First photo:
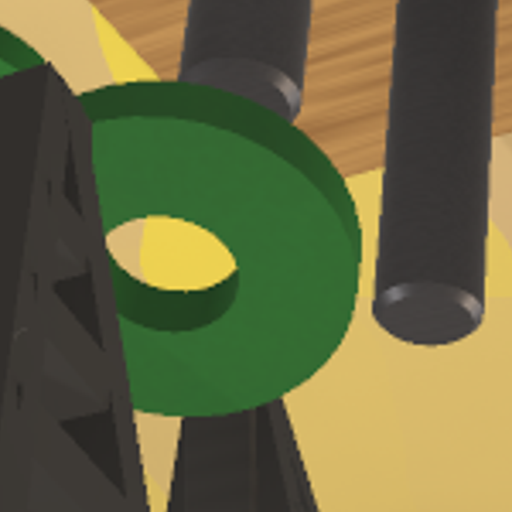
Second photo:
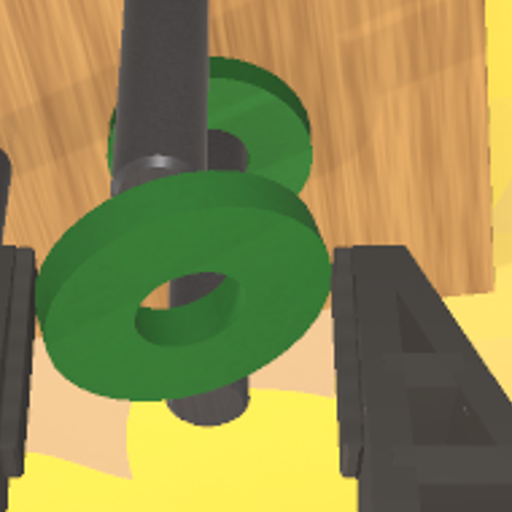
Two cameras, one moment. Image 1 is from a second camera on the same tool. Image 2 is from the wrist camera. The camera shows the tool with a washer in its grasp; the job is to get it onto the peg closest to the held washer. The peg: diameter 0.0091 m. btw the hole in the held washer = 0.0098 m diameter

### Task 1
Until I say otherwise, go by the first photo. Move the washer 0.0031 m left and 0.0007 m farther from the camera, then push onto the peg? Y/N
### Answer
No. That move goes the wrong way. Swing the washer's rear end 2.5 degrees right and 16.6 degrees farther from the camera, pivoting on its leading end. Move the washer 0.0031 m right and 0.0007 m farther from the camera. Then push it straight on.
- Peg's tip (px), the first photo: (237, 106)
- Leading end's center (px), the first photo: (174, 235)
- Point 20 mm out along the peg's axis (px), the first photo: (206, 341)
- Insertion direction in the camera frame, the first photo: [0.12, -0.84, 0.53]
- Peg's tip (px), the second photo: (158, 197)
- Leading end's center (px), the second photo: (177, 272)
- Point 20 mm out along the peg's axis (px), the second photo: (152, 356)
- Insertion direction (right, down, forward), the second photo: [0.00, -0.73, 0.68]
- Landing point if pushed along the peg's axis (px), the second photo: (179, 178)
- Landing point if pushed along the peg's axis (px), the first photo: (195, 95)
